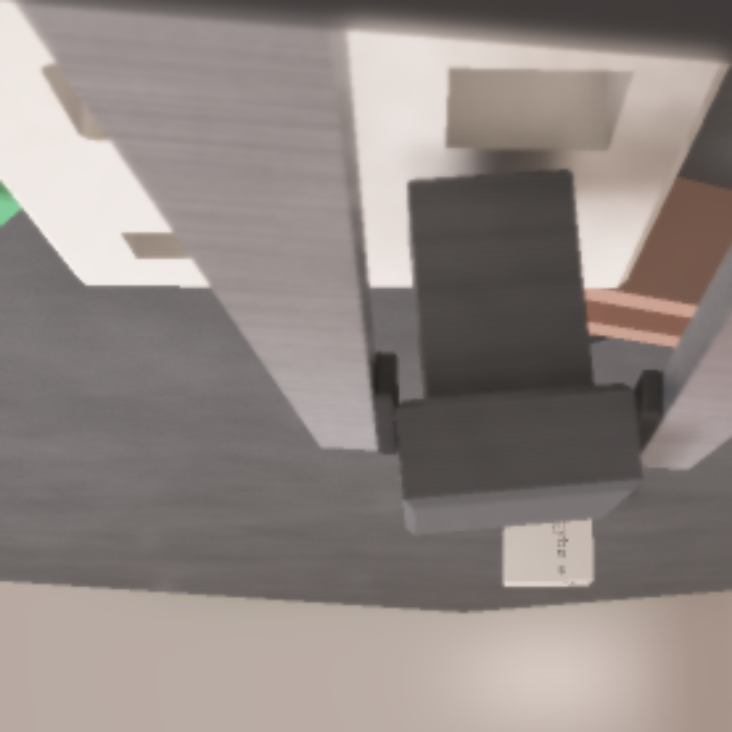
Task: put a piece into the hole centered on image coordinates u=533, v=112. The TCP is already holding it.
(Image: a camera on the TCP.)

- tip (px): (485,203)
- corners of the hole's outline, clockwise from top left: (448,67), (634,71), (607,150), (445,148)
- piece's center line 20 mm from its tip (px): (502,376)
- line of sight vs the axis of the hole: 65°
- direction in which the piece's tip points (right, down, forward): [-0.10, -0.99, 0.04]
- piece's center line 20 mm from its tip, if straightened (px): (489,375)
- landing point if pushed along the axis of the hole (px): (484,165)
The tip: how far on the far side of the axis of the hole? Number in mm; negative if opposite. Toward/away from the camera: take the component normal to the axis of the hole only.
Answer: 13.0
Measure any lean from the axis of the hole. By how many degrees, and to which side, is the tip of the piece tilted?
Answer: 4° to the left
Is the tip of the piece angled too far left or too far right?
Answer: Too far left
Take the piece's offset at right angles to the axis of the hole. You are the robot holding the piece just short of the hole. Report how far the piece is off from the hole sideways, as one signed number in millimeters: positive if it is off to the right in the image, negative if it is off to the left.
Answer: -5.5 mm
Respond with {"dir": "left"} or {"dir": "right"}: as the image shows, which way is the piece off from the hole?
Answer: {"dir": "left"}
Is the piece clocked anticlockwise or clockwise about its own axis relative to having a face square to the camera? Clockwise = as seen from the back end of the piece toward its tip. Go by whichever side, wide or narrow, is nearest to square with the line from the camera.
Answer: clockwise
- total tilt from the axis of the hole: 5°
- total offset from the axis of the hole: 14.1 mm
